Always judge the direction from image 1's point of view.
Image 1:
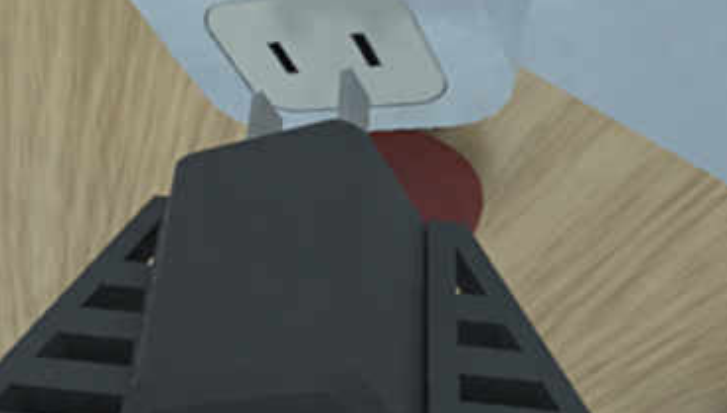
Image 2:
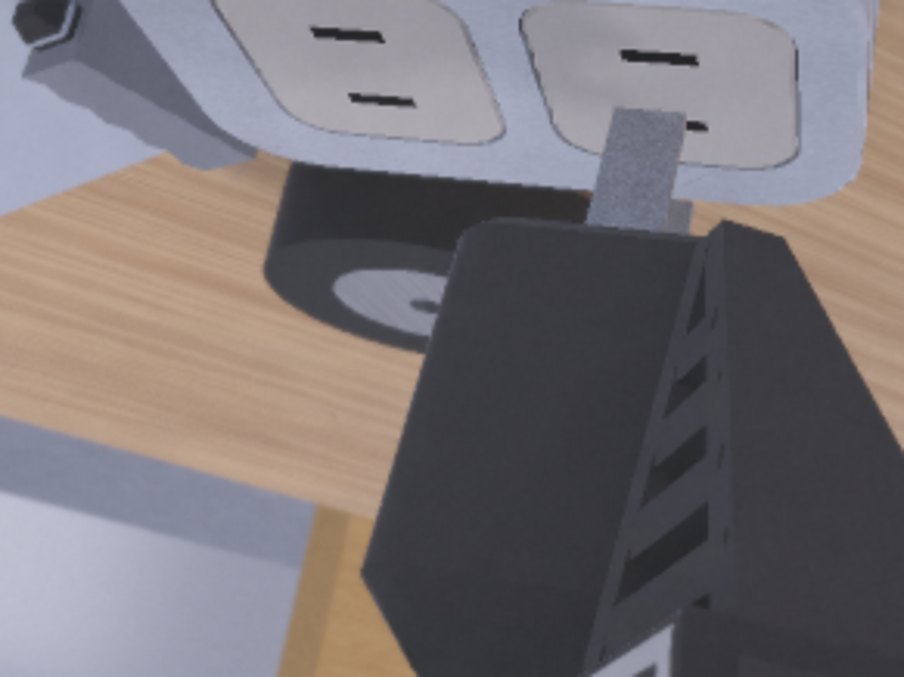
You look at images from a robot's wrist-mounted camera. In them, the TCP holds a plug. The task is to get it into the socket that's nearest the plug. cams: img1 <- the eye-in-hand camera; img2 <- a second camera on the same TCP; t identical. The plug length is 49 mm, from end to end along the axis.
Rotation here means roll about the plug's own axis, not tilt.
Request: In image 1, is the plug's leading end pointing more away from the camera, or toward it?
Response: Away
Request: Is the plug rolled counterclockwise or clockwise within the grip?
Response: Counterclockwise
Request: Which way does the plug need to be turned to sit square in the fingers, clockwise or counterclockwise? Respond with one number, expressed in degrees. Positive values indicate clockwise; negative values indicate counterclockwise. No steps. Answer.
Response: +28
